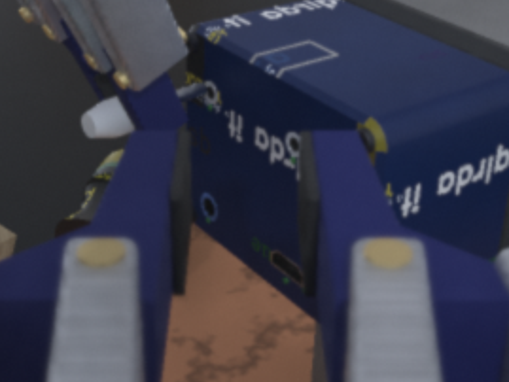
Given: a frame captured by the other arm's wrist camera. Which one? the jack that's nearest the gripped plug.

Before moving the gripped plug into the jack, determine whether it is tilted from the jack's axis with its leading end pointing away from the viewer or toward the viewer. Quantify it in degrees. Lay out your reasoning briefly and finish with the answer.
If it were straight, the gripped plug would be seen about 59° from end-on
It's seen about 54° from end-on
Its rear end leans 59 - 54 = 5° toward the viewer, so its leading end points away from the viewer
Final answer: 5° away
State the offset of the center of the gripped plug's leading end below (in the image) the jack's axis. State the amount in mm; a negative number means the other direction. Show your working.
Leading end at (204, 88), jack at (210, 92)
Gap along the axis ≈ 3.0 mm
Pushed straight in, it lands at (212, 85)
Its miss has a component of 6.3 px toward the top of the picture
Scale that way ≈ 3.28 px/mm
Offset = 6.3 / 3.28 = 1.9 mm
Final answer: -1.9
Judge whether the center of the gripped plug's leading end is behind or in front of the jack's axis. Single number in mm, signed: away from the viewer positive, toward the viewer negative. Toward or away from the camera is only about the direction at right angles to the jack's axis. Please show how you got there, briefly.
Leading end at (204, 88), jack at (210, 92)
Gap along the axis ≈ 3.0 mm
Pushed straight in, it lands at (212, 85)
Its miss has a component of 3.4 px toward the viewer
Scale that way ≈ 1.71 px/mm
Offset = 3.4 / 1.71 = 2.0 mm
Final answer: -2.0
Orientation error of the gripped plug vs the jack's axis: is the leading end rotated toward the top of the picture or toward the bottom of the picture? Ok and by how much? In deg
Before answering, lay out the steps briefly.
Leading end at (204, 88)
30 mm back along its center line: (122, 114)
If it were straight, that would be at (117, 111)
The difference has a component of 4.8 px toward the bottom of the picture
At about 3.51 px/mm, that's 4.8 / 3.51 = 1.4 mm
Its rear end leans asin(1.4 / 30) = 3° that way, so its leading end points toward the top of the picture
Final answer: 3° up
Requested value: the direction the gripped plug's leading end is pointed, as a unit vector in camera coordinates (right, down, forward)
[0.74, -0.29, 0.60]
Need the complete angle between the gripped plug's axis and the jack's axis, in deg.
6
